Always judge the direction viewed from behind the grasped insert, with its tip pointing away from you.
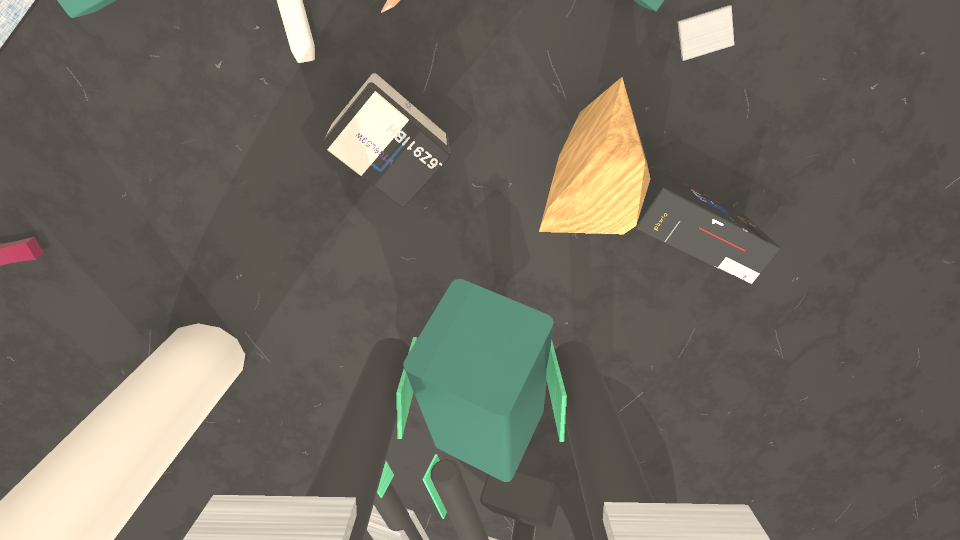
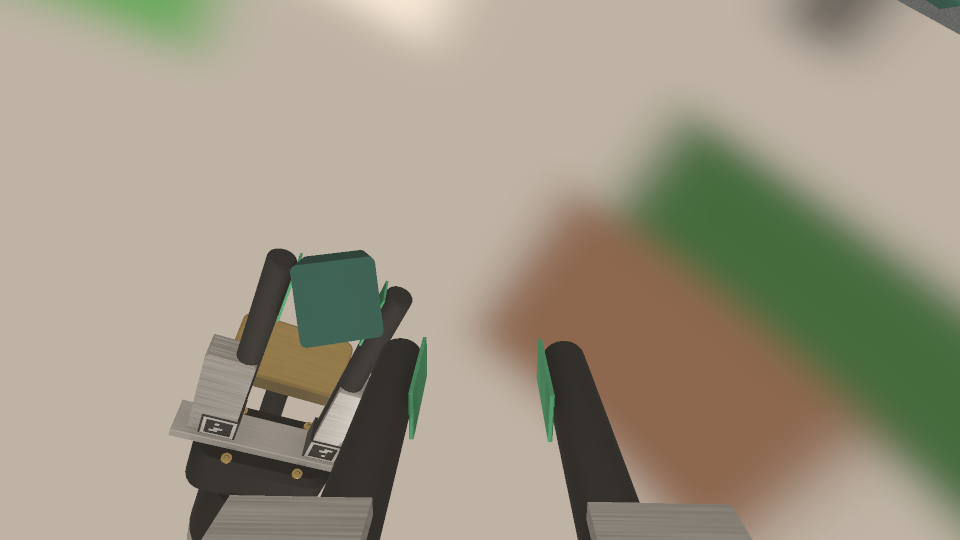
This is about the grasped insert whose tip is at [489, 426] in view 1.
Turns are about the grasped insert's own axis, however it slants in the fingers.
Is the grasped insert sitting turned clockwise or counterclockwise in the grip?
Clockwise

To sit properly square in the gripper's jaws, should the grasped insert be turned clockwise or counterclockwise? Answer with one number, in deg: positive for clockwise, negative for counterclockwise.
-25.9
